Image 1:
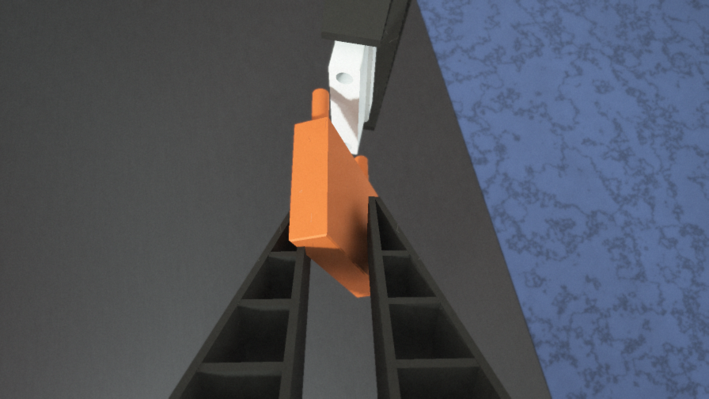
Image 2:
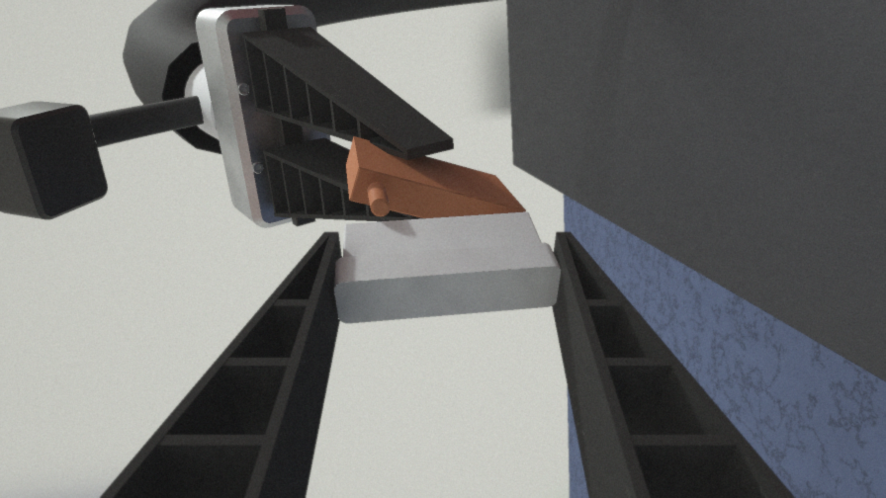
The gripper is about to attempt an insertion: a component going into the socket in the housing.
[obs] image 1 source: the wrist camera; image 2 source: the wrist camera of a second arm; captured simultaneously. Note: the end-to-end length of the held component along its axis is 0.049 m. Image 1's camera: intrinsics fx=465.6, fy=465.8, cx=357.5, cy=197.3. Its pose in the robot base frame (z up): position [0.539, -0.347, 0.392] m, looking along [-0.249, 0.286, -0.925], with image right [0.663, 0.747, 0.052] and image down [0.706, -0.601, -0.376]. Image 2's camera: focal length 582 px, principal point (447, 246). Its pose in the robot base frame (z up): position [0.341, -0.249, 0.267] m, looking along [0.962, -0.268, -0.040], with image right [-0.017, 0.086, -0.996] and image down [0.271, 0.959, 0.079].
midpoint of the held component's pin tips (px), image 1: (342, 128)
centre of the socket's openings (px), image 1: (344, 116)
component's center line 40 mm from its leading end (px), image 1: (343, 242)
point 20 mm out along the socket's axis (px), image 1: (332, 170)
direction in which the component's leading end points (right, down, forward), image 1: [-0.02, -0.88, 0.48]
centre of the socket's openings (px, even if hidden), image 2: (438, 232)
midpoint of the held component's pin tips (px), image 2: (450, 225)
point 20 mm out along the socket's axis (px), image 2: (430, 191)
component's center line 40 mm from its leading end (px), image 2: (426, 177)
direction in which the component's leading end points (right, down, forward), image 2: [0.18, 0.41, -0.89]
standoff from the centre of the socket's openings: 2.6 mm
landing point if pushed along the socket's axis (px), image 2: (452, 231)
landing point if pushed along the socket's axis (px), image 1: (344, 122)

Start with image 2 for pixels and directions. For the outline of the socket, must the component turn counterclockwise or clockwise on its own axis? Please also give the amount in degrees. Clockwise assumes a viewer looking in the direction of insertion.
clockwise, 20.1°

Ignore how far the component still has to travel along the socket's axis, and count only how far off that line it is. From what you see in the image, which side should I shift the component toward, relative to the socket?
The left

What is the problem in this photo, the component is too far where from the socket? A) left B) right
B

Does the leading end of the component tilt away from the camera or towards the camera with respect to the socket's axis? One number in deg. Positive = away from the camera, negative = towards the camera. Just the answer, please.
-10.8

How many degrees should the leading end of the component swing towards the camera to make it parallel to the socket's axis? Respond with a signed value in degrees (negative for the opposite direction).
-10.8

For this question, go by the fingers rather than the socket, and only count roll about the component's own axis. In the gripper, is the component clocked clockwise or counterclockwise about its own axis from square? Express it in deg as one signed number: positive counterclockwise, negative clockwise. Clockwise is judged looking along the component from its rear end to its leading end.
20.6
